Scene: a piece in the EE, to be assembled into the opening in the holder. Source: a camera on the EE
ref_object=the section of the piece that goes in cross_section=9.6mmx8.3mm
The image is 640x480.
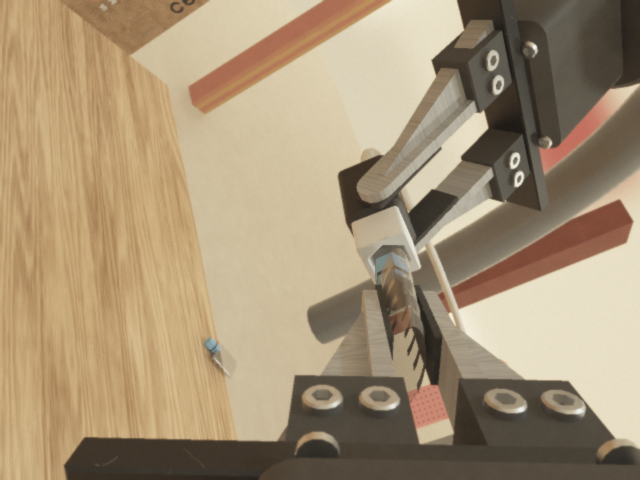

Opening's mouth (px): [389, 259]
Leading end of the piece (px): [390, 266]
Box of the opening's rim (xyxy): [370, 246, 408, 272]
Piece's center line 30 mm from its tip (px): [403, 341]
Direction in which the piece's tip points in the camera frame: [0.02, -0.50, 0.87]
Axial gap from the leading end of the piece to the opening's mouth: 2.0 mm
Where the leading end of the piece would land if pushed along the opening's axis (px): [389, 261]
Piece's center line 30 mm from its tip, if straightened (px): [414, 358]
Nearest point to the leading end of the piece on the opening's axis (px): [390, 264]
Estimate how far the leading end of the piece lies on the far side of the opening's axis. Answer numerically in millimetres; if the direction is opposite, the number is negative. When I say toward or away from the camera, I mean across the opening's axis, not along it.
0.5
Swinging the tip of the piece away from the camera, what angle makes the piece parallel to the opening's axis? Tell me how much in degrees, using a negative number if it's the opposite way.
-12
